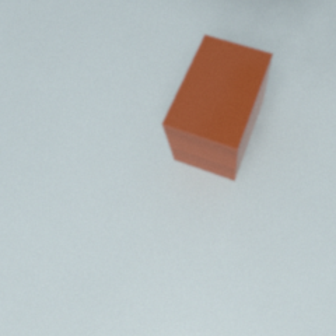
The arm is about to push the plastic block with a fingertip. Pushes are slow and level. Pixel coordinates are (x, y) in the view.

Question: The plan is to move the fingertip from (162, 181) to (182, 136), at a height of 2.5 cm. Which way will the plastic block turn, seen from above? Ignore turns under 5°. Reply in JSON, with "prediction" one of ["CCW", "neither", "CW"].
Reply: {"prediction": "CW"}
